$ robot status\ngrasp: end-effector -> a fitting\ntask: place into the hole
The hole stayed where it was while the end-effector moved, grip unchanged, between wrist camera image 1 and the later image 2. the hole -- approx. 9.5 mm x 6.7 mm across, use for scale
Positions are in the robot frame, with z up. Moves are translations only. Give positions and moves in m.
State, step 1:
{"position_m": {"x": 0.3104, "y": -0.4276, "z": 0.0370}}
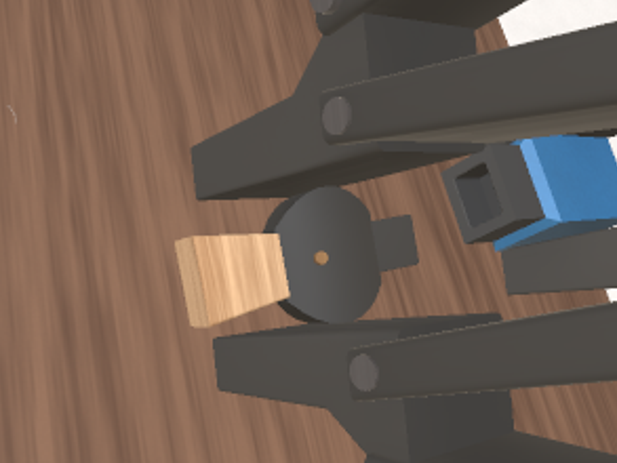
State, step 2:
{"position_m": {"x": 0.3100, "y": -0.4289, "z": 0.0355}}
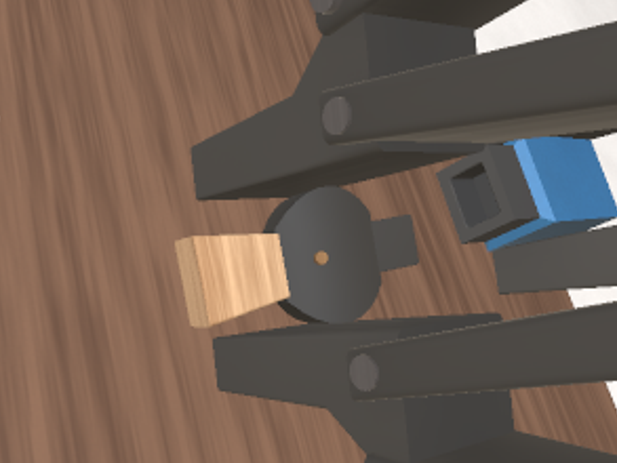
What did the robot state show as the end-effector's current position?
{"x": 0.3100, "y": -0.4289, "z": 0.0355}
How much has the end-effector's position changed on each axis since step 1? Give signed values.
{"x": -0.0004, "y": -0.0013, "z": -0.0015}
